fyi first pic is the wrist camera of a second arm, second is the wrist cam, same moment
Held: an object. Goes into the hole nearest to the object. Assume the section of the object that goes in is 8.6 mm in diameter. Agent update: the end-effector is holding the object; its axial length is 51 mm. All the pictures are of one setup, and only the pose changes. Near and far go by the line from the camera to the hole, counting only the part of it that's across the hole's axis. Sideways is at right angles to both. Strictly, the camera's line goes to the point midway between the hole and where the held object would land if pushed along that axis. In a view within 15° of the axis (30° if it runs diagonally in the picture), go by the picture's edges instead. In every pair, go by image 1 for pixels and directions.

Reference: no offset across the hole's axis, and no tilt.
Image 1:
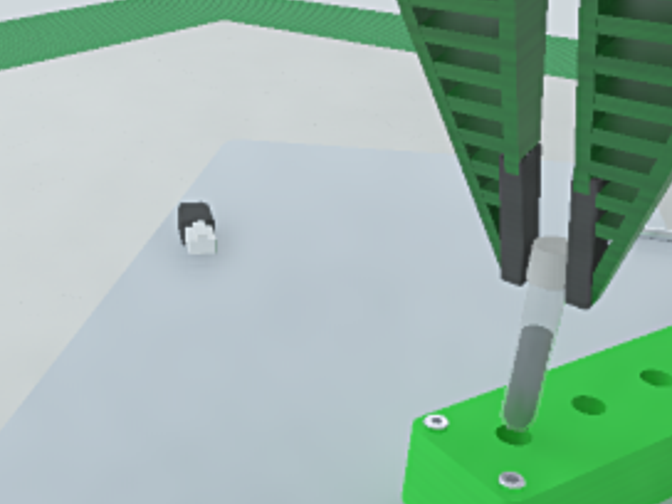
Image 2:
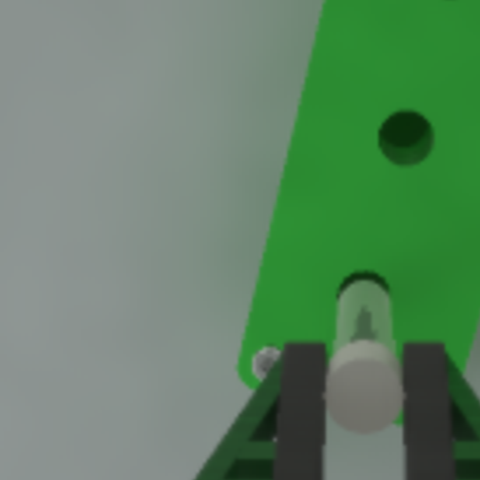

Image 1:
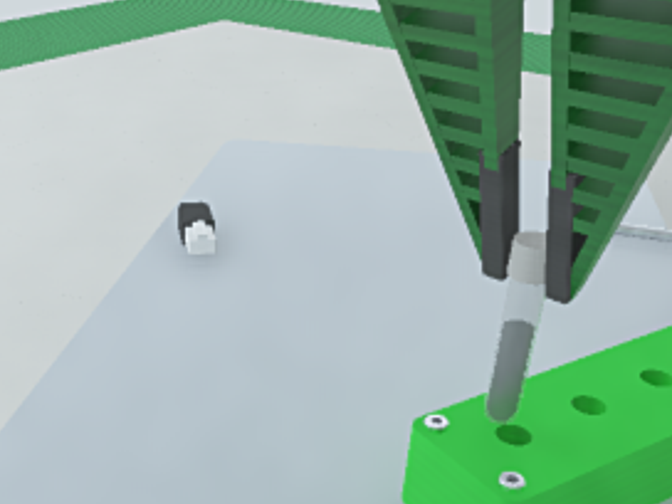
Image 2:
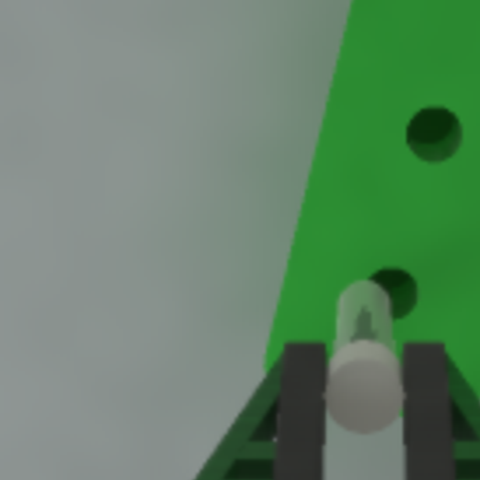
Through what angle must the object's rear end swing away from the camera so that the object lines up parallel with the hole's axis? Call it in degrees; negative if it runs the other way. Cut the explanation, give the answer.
0
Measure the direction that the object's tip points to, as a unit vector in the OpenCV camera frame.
[0.01, 0.84, 0.55]

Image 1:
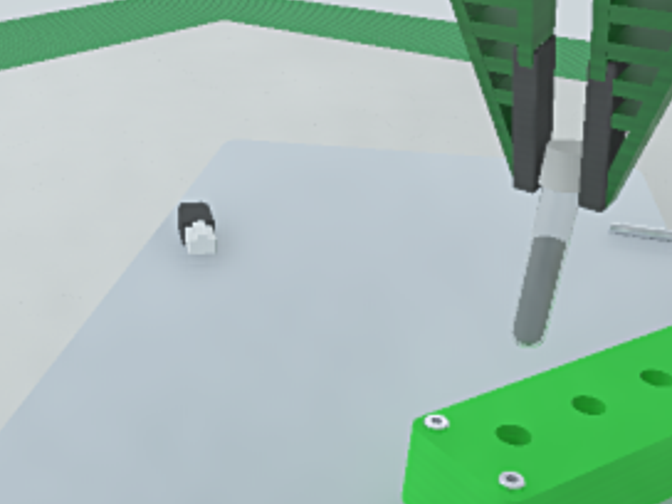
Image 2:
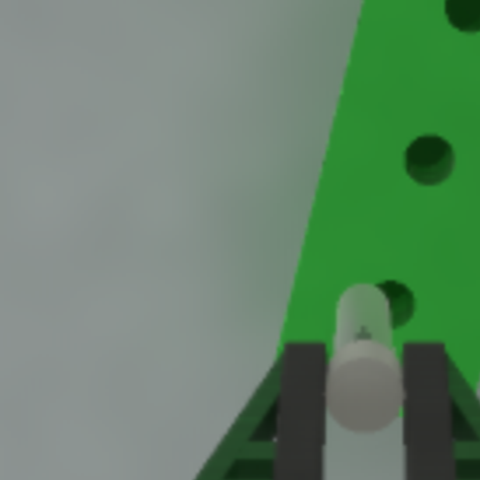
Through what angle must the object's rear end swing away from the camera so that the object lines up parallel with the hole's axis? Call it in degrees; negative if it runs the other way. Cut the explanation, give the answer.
-1
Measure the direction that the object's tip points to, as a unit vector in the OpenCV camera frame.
[0.00, 0.84, 0.54]
